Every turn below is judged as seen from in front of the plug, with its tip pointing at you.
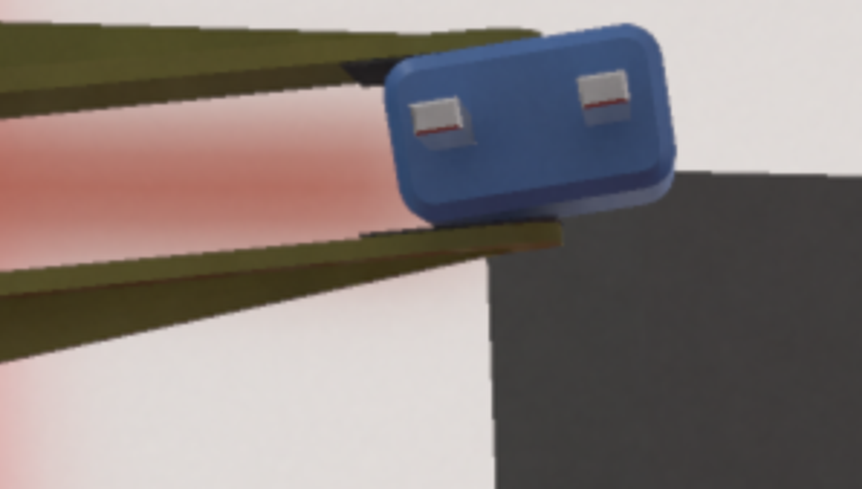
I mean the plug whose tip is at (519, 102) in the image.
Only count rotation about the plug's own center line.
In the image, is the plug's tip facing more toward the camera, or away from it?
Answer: toward

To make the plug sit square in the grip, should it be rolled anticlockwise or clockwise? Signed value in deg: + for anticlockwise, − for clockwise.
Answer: -4
